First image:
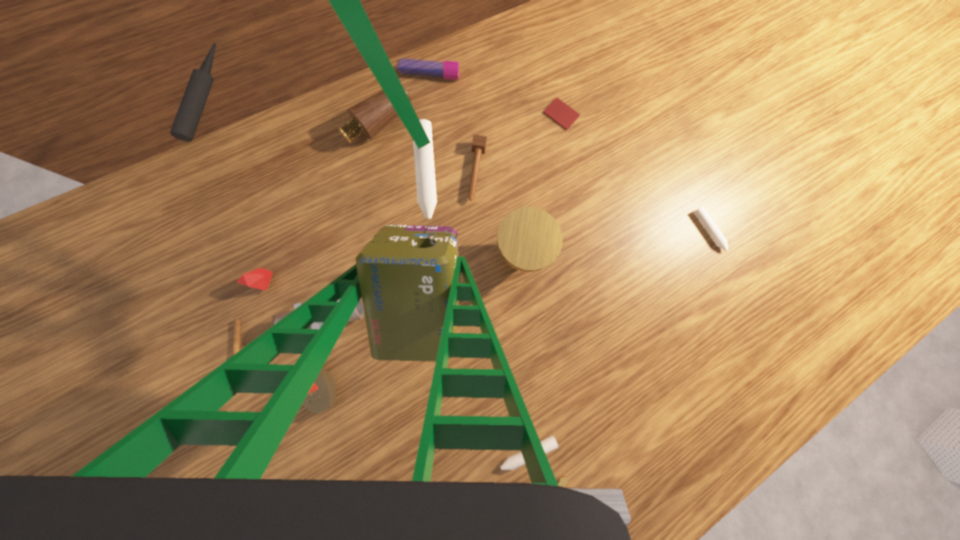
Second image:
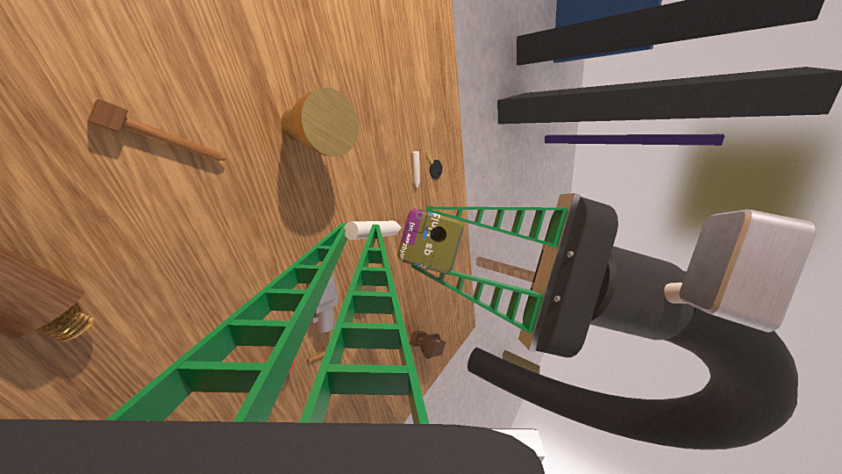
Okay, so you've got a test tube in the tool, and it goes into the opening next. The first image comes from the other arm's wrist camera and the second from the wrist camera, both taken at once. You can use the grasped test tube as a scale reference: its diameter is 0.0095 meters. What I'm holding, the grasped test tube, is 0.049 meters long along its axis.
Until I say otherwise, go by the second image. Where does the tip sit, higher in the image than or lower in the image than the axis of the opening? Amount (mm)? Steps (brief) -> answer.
Tip at (399, 227), opening at (438, 234)
Gap along the axis ≈ 1.9 mm
Pushed straight in, it lands at (399, 227)
Its miss has a component of 7.1 px toward the top of the picture
Scale that way ≈ 1.45 px/mm
Offset = 7.1 / 1.45 = 4.9 mm
Answer: 4.9 mm higher
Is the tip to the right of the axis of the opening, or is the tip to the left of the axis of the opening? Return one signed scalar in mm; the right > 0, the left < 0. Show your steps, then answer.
Tip at (399, 227), opening at (438, 234)
Gap along the axis ≈ 1.9 mm
Pushed straight in, it lands at (399, 227)
Its miss has a component of 38.4 px to the left
Scale that way ≈ 1.45 px/mm
Offset = 38.4 / 1.45 = 26.5 mm
Answer: -26.5
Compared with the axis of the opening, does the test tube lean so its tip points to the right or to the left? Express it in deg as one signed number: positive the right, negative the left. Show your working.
Tip at (399, 227)
30 mm back along its center line: (373, 229)
If it were straight, that would be at (395, 230)
The difference has a component of 23.3 px to the left
At about 1.74 px/mm, that's 23.3 / 1.74 = 13.4 mm
Its rear end leans asin(13.4 / 30) = 27° that way, so its tip points to the right
Answer: +27
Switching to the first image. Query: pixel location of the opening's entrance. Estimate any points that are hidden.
(423, 242)
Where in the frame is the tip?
(428, 218)
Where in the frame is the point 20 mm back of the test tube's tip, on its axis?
(425, 179)
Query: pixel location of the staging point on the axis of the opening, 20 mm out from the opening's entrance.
(420, 197)
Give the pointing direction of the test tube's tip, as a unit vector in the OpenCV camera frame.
[0.08, 1.00, -0.01]
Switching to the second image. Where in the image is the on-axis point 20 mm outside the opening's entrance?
(440, 237)
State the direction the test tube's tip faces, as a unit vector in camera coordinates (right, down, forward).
[0.41, -0.03, 0.91]
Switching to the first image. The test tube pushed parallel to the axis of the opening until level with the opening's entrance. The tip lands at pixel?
(428, 222)
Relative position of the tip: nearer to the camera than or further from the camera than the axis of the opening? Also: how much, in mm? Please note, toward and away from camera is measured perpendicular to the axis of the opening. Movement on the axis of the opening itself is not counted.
26.7 mm further
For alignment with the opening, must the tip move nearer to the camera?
Yes
